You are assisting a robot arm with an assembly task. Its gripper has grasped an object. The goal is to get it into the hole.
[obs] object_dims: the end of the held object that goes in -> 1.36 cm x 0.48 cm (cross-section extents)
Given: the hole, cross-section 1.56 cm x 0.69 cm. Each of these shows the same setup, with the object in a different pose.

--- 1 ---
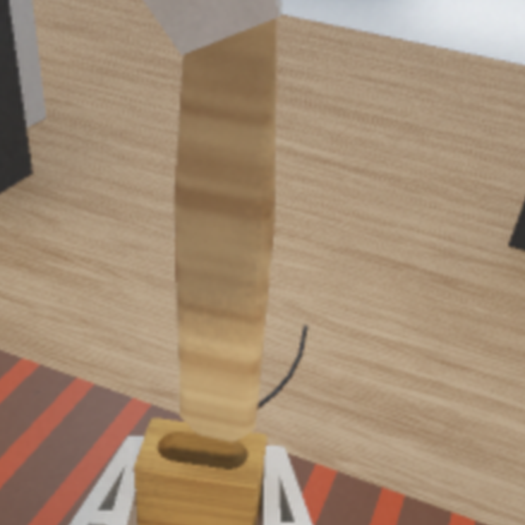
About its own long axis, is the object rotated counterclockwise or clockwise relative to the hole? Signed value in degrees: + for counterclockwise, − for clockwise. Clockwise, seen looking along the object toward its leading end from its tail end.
-5

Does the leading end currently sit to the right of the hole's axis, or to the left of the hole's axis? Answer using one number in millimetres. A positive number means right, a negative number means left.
2.4
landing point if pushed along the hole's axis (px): x=217, y=433

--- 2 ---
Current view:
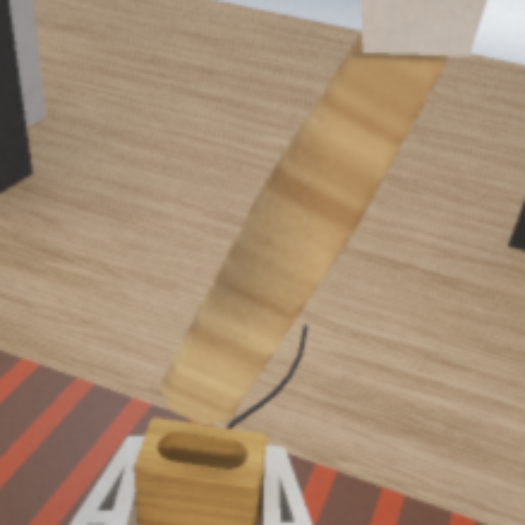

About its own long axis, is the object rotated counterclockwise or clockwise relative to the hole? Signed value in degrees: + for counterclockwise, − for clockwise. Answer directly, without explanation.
-1

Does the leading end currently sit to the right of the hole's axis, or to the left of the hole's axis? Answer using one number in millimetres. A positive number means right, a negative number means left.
-2.5
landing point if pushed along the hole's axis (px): x=188, y=428

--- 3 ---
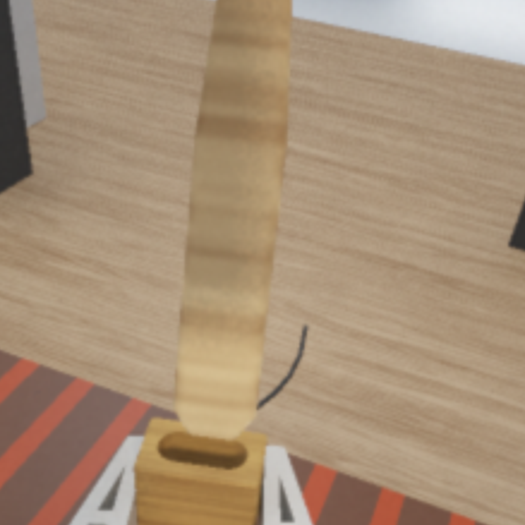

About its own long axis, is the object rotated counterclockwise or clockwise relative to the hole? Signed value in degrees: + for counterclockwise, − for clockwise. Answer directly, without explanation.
0

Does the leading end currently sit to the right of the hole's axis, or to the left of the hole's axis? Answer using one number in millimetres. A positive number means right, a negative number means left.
1.4
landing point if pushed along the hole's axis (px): x=210, y=460

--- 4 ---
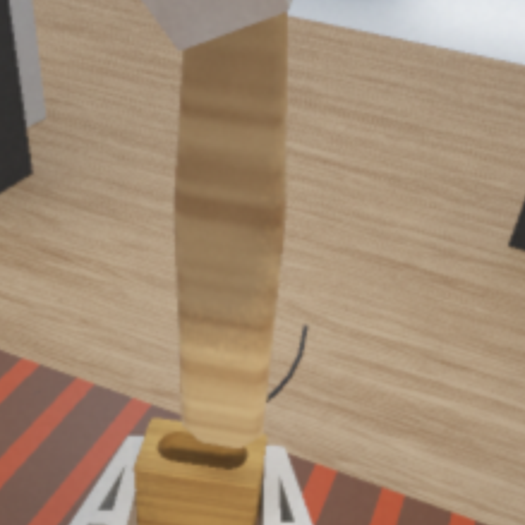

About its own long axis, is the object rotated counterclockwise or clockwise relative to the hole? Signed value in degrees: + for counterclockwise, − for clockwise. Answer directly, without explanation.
-2

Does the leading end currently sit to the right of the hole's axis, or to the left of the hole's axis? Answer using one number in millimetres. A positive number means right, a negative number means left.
3.2
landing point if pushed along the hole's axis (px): x=221, y=452

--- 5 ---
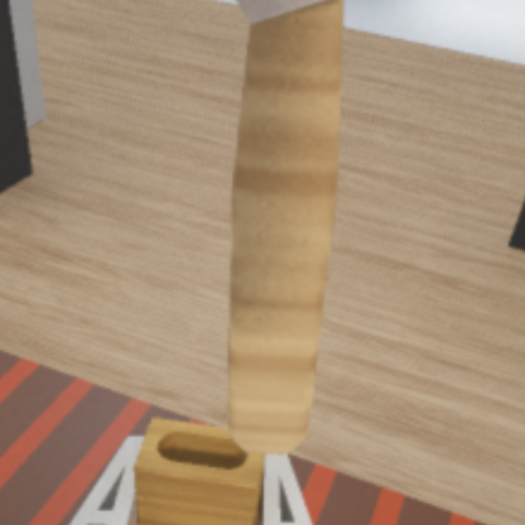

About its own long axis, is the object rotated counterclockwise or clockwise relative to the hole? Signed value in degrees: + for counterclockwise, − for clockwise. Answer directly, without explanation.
5

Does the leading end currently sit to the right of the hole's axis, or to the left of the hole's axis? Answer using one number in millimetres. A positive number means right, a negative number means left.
10.6
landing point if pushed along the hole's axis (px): x=264, y=461

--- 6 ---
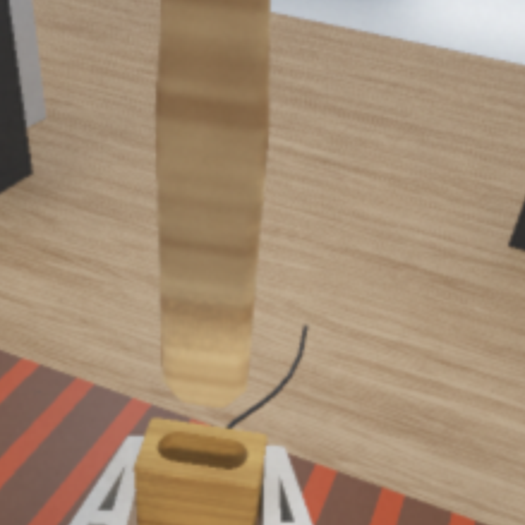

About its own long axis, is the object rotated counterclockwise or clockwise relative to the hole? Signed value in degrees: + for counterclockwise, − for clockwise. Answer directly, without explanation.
0

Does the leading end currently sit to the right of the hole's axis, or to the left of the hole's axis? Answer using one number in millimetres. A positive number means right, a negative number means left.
0.0
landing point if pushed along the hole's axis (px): x=202, y=450

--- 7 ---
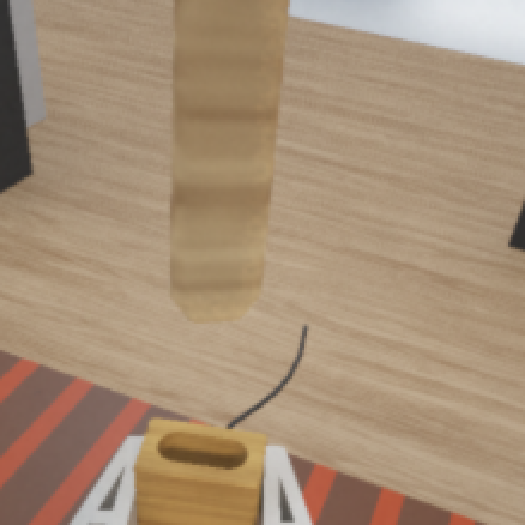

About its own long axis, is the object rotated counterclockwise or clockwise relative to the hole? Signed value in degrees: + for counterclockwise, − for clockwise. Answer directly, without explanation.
23

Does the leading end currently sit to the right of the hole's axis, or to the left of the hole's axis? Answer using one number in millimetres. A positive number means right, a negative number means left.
1.2
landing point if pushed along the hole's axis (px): x=210, y=443
